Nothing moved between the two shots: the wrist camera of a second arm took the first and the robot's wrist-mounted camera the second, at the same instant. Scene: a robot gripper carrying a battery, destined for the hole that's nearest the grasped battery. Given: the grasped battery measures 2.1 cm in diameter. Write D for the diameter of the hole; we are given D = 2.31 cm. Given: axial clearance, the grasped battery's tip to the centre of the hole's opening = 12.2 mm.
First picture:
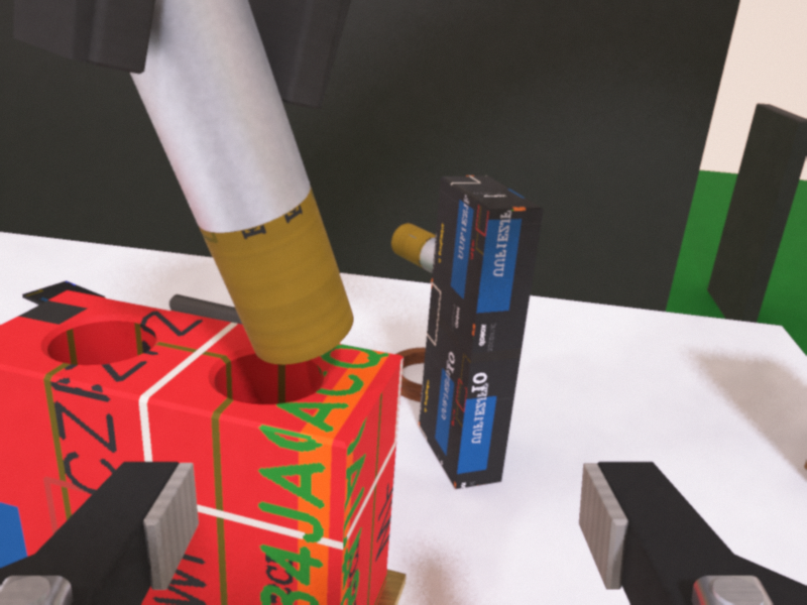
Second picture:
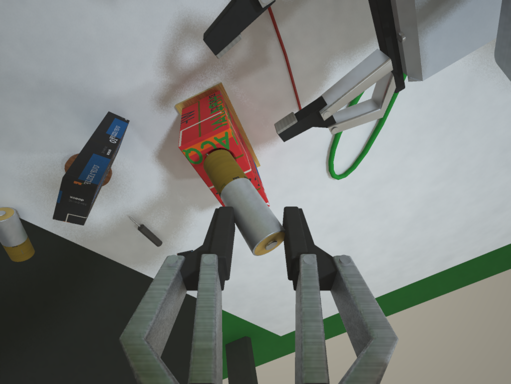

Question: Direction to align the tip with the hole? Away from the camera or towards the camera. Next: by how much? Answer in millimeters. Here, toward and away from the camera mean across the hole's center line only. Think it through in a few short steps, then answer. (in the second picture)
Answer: The second picture: tip at (217, 162), hole at (219, 162)
The first picture: tip at (304, 332), hole at (269, 372)
Let g be the gap along the axis, d the offset away from the second picture's camera, and s the offset to the right in the second picture
s ≈ -1.4 mm
In the second picture it looks -0.4 mm out along the axis: 0.56 g + 0.83 d + 0.01 s = -0.4
In the first picture it looks 7.9 mm out along the axis: 0.87 g + 0.36 d - 0.34 s = 7.9
Solving: g = 12.1 mm, d = -8.6 mm
Answer: 8.6 mm away
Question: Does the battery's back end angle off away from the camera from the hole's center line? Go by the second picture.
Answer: yes
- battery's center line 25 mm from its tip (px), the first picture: (262, 223)
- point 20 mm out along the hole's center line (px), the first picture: (268, 286)
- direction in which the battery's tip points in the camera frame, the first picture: [0.23, 0.81, 0.53]
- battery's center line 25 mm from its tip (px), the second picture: (233, 186)
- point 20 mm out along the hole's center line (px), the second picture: (222, 178)
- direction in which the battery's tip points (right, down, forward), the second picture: [-0.49, -0.68, 0.54]
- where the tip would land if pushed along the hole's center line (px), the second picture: (216, 152)
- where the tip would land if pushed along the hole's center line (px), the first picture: (303, 384)
